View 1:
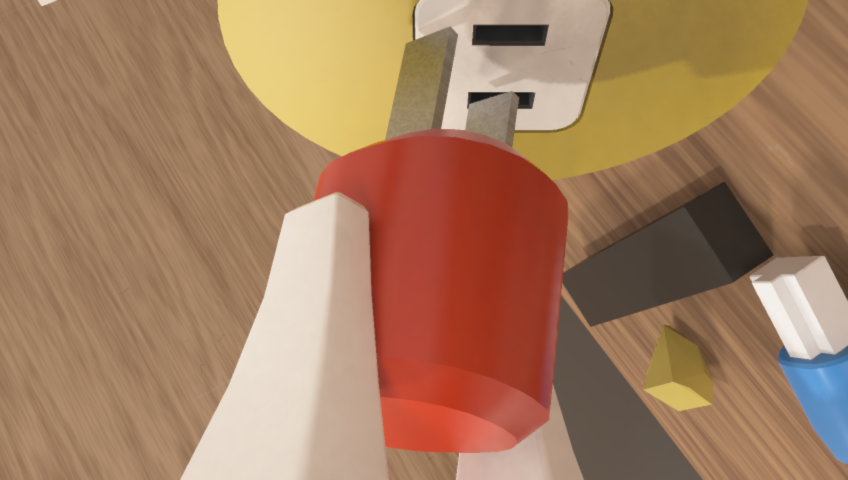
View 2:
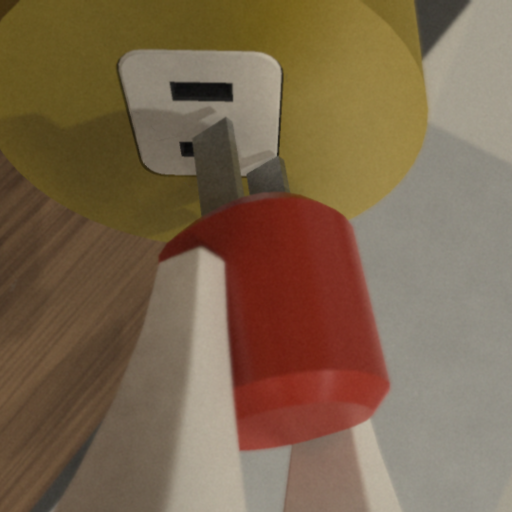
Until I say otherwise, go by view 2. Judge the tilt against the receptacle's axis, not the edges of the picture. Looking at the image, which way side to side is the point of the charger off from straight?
Left
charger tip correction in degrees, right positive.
9
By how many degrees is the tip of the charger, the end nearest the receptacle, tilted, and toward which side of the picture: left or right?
9° to the left
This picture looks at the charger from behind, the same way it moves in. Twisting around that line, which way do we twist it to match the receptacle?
Clockwise.
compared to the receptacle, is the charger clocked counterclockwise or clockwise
counterclockwise
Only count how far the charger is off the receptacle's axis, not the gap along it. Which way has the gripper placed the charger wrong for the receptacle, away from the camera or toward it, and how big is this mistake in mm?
Away from the camera, 3 mm.
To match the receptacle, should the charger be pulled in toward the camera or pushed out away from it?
Pulled in
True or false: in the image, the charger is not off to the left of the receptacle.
True
